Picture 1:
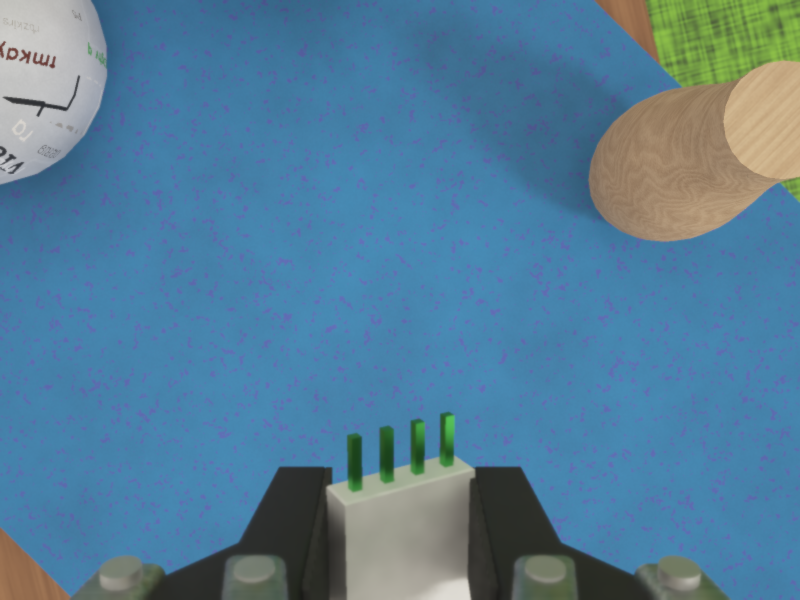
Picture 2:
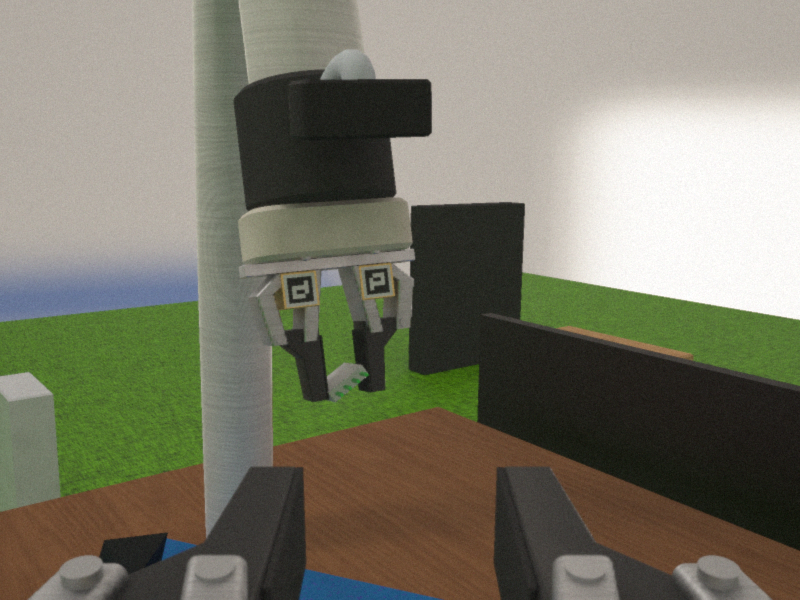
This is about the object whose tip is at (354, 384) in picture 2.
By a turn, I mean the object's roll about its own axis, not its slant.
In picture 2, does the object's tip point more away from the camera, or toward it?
toward

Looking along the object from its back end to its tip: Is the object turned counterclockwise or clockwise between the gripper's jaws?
clockwise

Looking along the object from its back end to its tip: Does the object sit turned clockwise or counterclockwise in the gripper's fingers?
clockwise

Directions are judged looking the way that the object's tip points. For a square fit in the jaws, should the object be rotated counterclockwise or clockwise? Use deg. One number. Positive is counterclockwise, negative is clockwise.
30

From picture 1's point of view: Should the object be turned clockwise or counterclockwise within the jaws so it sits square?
clockwise
